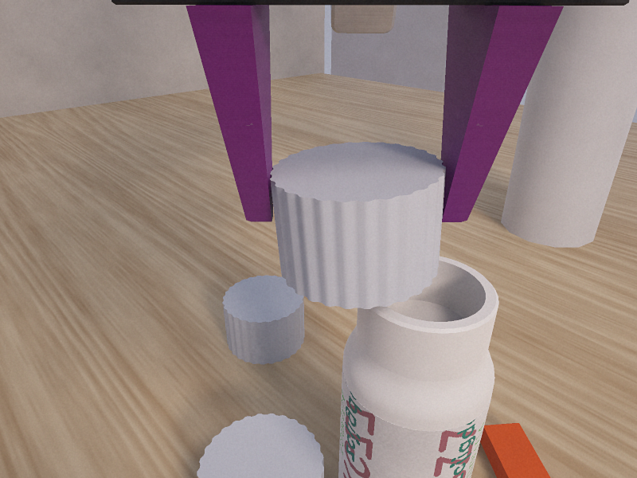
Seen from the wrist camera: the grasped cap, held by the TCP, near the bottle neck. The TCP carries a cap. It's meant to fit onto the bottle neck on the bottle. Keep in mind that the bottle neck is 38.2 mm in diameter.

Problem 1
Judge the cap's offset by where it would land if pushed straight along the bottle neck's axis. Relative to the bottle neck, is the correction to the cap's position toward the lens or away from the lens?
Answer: Toward the lens

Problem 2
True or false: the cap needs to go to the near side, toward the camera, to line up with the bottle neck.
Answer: True

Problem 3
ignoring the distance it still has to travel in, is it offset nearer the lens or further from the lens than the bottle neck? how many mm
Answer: further from the lens, 3.0 mm

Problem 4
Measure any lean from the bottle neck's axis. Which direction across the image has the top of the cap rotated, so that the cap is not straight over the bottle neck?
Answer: Left

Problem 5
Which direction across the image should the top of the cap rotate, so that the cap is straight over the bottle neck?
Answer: Right

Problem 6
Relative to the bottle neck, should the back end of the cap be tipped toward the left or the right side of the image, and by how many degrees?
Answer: Toward the right side, 4 degrees

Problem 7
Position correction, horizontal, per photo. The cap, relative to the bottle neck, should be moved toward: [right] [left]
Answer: Right

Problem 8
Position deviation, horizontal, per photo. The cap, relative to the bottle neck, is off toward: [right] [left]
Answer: Left
